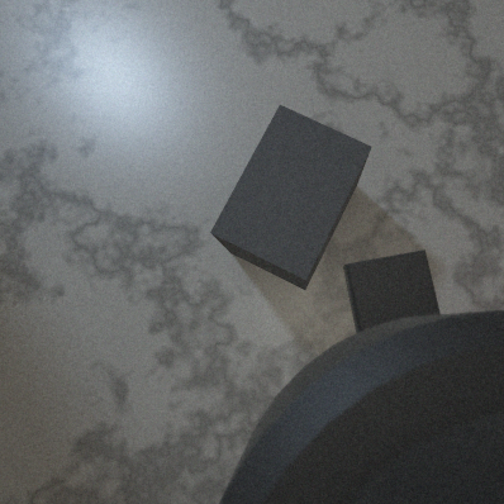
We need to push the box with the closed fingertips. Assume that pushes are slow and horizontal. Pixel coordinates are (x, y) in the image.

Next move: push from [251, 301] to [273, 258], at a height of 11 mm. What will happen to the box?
It slides along with almost no turn.
